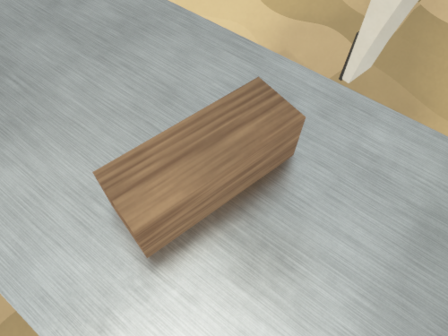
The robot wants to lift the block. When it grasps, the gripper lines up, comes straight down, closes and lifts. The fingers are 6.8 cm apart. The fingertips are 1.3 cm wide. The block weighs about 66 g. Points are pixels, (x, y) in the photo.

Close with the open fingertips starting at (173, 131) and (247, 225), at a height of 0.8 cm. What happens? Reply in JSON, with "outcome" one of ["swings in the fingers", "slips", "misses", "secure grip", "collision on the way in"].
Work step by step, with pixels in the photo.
Way in: clear.
The fingers overlap it by 2.6 cm from their tips.
Width at the pads: 3.4 cm
Once gripped, the pads press on it head-on.
Weight: about 66 g
Center of mass: (205, 162), 0.1 cm horizontally from the middle of where it's gripped
The pads can hold that.
Answer: {"outcome": "secure grip"}
